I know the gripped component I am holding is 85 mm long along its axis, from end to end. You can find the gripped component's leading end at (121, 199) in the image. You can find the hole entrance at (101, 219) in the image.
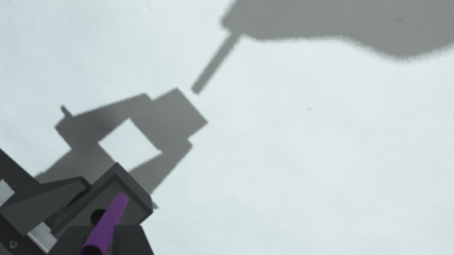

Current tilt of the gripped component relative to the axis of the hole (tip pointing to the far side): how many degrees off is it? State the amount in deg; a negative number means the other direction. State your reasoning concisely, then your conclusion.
Tip at (121, 199)
50 mm back along its center line: (108, 224)
If it were straight, that would be at (117, 242)
The difference has a component of 15.4 px to the near side
At about 2.83 px/mm, that's 15.4 / 2.83 = 5.4 mm
Its rear end leans asin(5.4 / 50) = 6° that way, so its tip points to the far side
Answer: +6
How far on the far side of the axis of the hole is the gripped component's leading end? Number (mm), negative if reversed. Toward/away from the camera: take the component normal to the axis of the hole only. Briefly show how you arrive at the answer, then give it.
Tip at (121, 199), hole at (101, 219)
Gap along the axis ≈ 11.2 mm
Pushed straight in, it lands at (122, 193)
Its miss has a component of 29.7 px to the near side
Scale that way ≈ 1.99 px/mm
Offset = 29.7 / 1.99 = 14.9 mm
Answer: -14.9
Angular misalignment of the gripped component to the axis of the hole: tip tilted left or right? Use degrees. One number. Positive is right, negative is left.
+5
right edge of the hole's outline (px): (112, 221)
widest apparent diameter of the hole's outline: 23 px
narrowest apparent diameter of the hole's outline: 21 px
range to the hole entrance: 19.8 cm
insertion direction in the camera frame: [-0.09, -0.13, 0.99]
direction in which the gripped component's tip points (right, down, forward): [-0.03, -0.01, 1.00]
